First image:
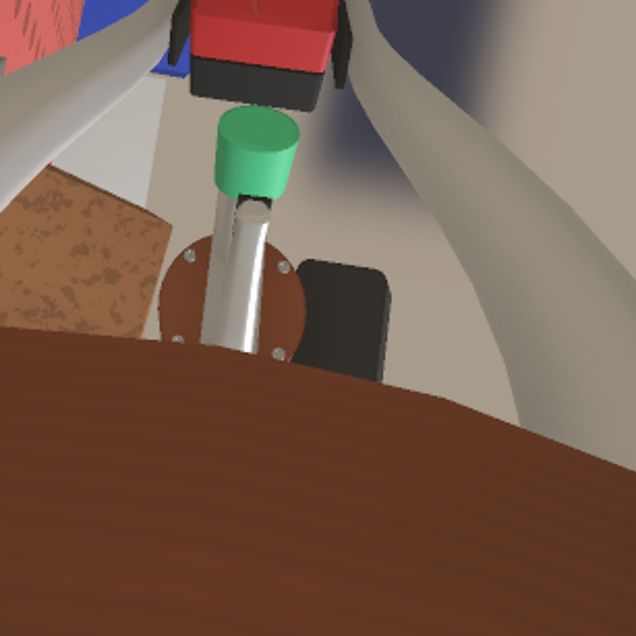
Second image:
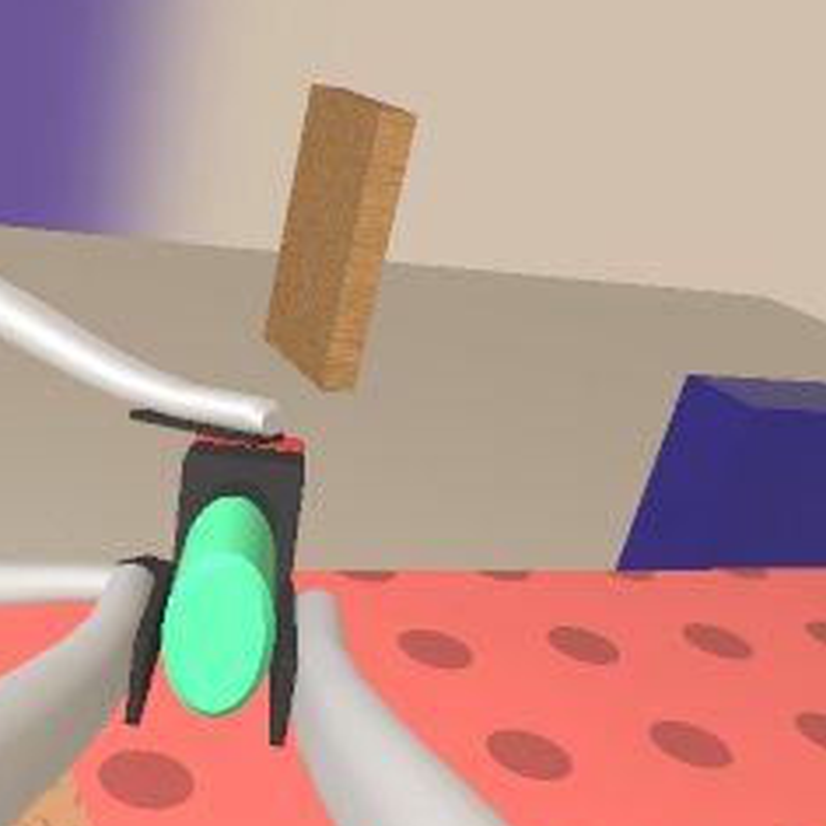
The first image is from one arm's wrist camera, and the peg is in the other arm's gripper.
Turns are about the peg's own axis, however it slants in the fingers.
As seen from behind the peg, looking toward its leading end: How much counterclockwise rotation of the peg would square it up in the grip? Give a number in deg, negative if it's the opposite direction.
-2
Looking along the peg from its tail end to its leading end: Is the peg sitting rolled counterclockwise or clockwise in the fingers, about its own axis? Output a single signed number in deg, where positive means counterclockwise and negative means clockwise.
2
